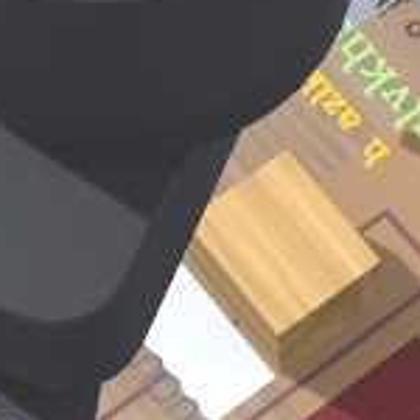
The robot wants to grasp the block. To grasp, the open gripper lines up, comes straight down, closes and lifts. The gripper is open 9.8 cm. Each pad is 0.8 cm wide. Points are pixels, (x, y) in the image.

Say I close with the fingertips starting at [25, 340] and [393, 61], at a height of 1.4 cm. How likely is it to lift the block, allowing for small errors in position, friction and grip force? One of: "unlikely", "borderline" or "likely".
borderline
